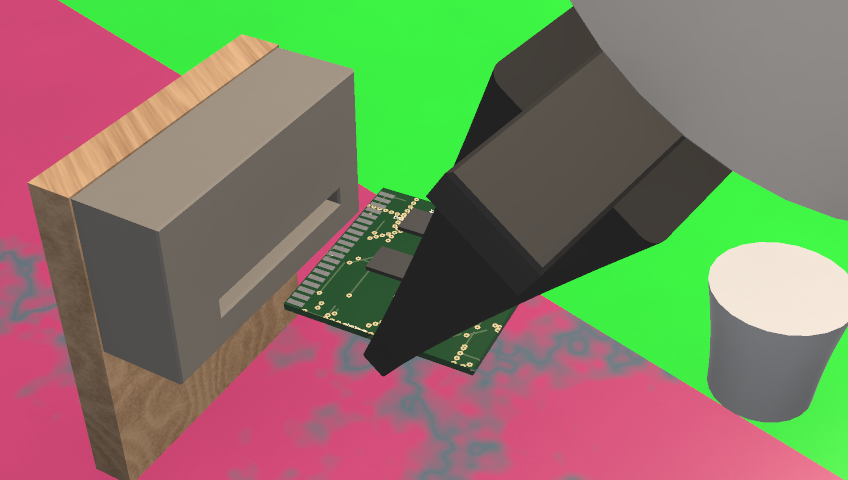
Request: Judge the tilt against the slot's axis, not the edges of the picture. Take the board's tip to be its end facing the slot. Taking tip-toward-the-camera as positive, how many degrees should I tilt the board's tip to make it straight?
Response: -2 degrees
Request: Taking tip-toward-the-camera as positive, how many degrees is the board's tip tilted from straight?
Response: 2 degrees
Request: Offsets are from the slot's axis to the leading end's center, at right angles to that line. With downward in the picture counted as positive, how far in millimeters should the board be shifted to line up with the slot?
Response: +4.5 mm
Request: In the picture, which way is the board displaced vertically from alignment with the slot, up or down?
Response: Up
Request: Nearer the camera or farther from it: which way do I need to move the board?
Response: Nearer the camera.
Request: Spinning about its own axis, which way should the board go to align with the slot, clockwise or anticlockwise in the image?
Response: It should go clockwise.
